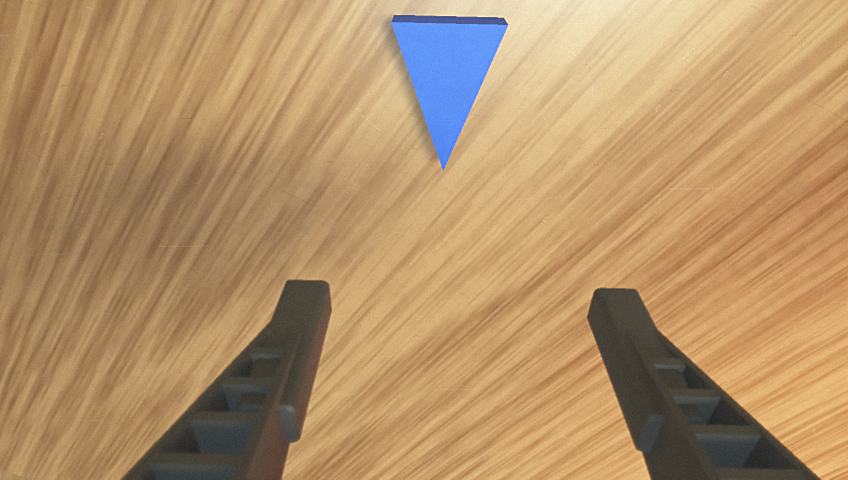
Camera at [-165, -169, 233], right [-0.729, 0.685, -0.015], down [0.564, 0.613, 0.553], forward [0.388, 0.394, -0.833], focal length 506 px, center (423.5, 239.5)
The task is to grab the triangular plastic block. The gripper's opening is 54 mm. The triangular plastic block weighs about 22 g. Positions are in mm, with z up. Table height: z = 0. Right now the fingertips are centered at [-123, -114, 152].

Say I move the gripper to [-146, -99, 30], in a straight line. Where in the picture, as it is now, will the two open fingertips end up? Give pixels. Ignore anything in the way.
[448, 93] and [582, 96]

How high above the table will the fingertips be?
30 mm

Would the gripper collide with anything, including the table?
No.
